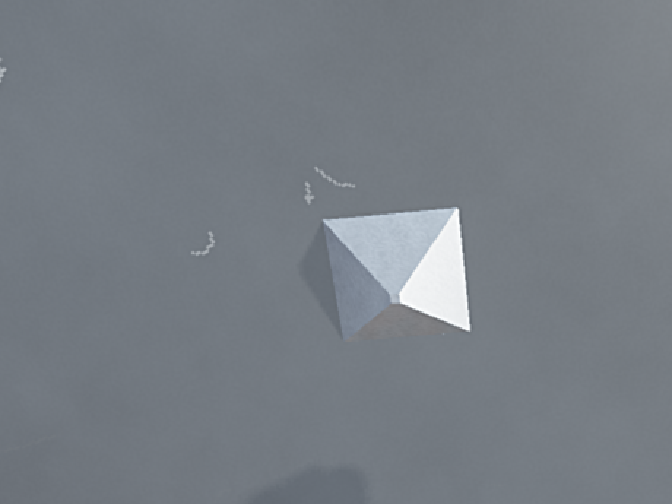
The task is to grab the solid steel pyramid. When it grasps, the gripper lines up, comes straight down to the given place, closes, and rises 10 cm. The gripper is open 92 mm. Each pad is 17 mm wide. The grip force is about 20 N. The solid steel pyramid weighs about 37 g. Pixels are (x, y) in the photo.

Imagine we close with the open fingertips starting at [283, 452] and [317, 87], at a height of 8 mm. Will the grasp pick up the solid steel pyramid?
No.
